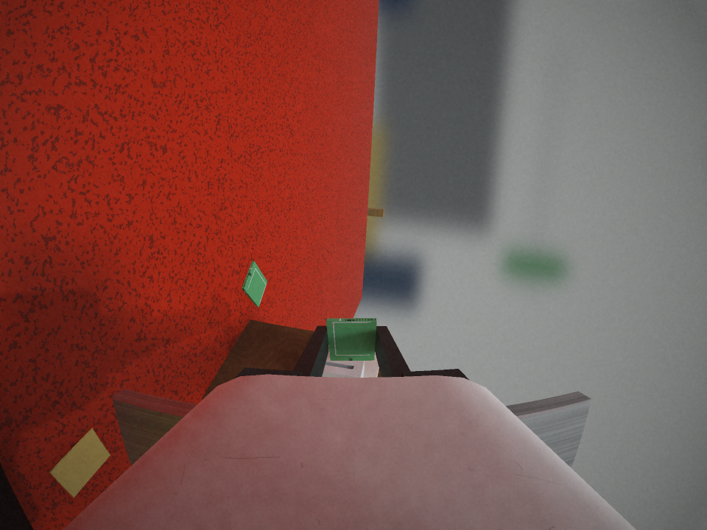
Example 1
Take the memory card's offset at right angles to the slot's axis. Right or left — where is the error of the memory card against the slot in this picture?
Right
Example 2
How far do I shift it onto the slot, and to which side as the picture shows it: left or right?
11.1 mm to the left
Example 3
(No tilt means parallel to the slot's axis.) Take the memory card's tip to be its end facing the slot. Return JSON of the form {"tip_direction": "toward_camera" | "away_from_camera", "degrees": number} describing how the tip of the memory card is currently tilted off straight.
{"tip_direction": "away_from_camera", "degrees": 3}
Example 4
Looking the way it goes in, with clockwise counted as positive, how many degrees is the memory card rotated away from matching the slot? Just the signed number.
-11
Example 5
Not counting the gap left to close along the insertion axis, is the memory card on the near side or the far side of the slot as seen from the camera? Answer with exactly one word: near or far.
near
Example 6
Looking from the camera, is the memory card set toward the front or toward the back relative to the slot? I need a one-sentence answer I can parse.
It is set toward the front.
